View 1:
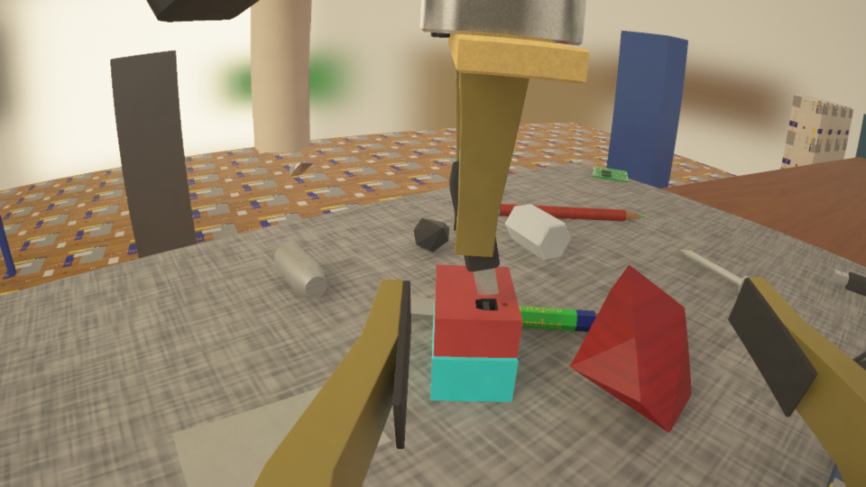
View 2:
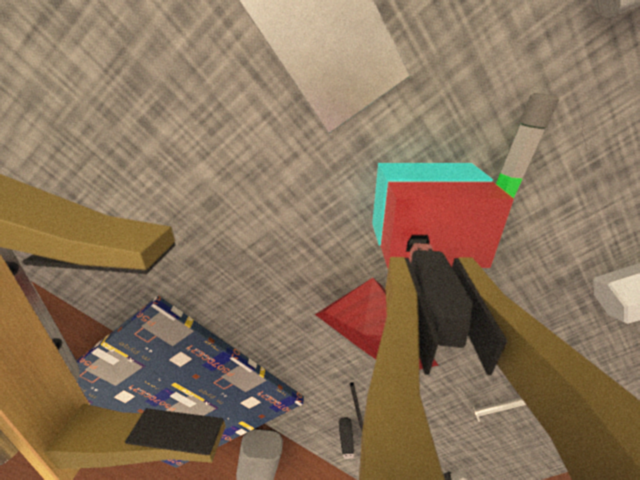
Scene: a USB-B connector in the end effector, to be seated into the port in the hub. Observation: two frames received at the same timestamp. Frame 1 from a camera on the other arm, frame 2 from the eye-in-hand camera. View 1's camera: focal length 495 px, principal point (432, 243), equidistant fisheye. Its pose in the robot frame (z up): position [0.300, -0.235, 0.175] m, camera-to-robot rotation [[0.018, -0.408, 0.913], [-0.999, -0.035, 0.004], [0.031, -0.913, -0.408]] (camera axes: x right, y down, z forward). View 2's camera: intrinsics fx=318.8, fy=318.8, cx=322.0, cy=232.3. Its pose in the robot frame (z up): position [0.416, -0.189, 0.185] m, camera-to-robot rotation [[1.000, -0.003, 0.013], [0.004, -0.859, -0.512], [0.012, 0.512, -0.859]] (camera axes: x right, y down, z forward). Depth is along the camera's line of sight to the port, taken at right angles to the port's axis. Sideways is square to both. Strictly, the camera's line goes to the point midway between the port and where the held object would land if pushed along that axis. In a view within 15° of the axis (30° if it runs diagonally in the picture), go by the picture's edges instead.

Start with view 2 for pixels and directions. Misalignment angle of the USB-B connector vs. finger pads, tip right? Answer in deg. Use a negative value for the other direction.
9
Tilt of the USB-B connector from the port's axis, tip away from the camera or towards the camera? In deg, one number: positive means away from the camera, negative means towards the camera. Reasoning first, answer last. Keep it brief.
Tip at (421, 253)
30 mm back along its center line: (436, 292)
If it were straight, that would be at (451, 313)
The difference has a component of 22.0 px towards the camera
At about 2.6 px/mm, that's 22.0 / 2.6 = 8.5 mm
Its rear end leans asin(8.5 / 30) = 16° that way, so its tip points away from the camera
Final answer: 16
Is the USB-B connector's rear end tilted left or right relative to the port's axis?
Left
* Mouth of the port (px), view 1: (486, 304)
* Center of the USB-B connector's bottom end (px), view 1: (487, 288)
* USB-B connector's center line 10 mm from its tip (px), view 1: (483, 266)
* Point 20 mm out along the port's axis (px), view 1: (491, 254)
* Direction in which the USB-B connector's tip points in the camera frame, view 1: [0.20, 0.82, 0.54]
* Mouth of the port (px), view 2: (418, 243)
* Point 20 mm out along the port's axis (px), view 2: (434, 276)
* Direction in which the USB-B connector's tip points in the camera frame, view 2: [0.15, -0.29, 0.94]
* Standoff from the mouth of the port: 7.0 mm
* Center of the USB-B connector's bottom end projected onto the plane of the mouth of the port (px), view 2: (416, 242)
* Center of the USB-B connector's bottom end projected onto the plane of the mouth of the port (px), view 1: (486, 305)
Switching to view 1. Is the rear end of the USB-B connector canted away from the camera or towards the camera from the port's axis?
Towards
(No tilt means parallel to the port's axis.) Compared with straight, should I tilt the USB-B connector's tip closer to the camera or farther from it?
Closer to the camera.
